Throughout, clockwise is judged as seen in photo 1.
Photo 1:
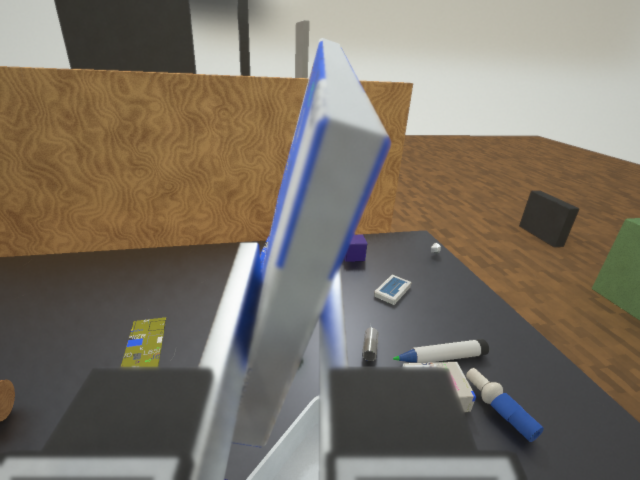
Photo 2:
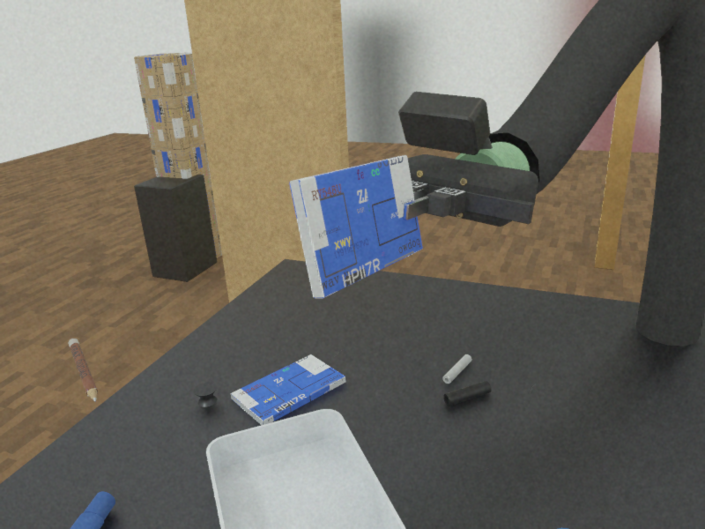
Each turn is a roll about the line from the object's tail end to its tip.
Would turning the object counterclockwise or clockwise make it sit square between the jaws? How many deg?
counterclockwise, 17 degrees
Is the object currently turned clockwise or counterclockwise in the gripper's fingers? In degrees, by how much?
clockwise, 17 degrees
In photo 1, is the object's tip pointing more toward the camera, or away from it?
away
